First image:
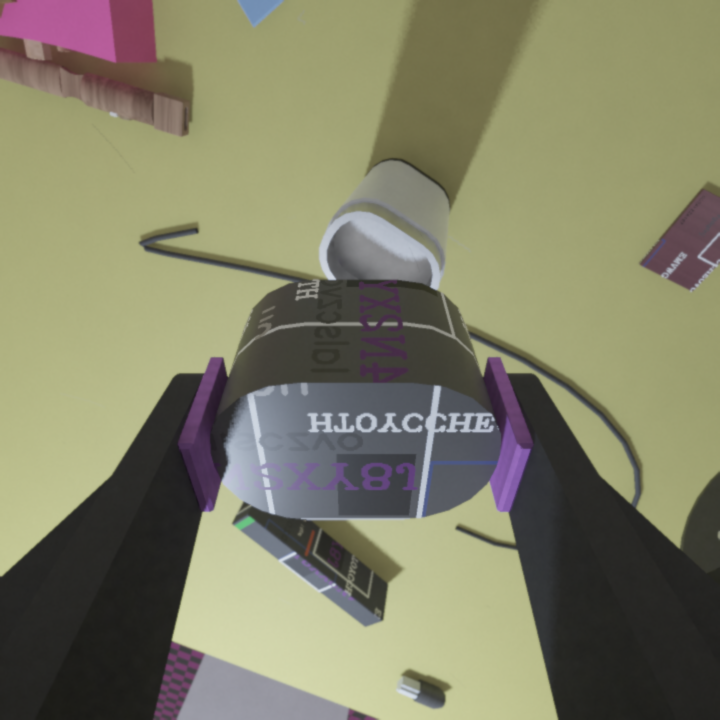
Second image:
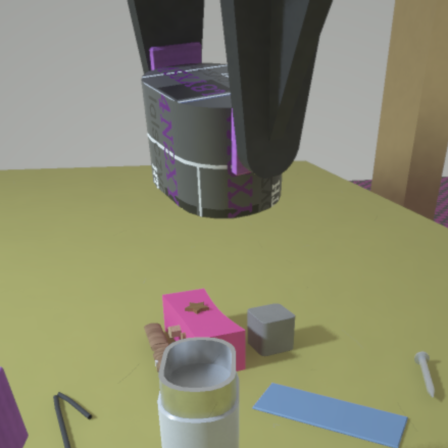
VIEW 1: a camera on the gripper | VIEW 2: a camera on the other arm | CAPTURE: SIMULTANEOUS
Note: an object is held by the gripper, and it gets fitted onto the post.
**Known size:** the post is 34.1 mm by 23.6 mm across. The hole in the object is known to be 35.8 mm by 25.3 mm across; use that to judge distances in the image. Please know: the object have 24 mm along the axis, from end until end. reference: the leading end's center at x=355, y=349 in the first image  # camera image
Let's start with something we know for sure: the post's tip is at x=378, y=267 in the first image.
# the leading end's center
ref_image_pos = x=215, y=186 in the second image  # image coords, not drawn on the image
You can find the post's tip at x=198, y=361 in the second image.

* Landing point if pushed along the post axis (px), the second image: x=219, y=362
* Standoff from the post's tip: 53.2 mm
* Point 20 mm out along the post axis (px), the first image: x=366, y=297
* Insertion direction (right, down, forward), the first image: [0.18, -0.52, 0.84]
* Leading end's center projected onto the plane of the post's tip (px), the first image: x=392, y=248

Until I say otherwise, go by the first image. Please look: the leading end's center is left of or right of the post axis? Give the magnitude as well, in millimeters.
1.6 mm right

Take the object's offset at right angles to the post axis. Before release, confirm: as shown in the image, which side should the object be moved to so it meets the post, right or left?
Left

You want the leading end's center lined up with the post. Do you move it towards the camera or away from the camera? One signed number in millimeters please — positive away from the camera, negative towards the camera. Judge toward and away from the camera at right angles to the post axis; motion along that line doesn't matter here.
+6.4

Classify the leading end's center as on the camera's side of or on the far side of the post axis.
Camera's side

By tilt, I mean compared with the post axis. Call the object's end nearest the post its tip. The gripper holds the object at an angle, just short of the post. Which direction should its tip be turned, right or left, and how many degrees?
Right, 12 degrees

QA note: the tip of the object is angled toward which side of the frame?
Left

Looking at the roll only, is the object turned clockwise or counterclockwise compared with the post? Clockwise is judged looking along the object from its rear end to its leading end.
Counterclockwise

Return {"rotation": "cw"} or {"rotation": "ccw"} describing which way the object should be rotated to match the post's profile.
{"rotation": "cw"}
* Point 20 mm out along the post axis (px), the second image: x=195, y=303
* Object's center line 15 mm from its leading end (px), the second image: x=213, y=125

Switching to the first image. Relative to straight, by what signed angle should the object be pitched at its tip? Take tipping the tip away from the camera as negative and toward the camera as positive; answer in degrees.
-3°

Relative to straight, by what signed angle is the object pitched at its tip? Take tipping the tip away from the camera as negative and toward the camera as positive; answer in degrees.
+3°
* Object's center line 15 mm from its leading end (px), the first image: x=355, y=410

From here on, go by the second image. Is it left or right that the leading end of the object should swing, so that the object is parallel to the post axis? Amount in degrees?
1° left

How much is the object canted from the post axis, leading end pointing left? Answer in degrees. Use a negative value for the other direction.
-1
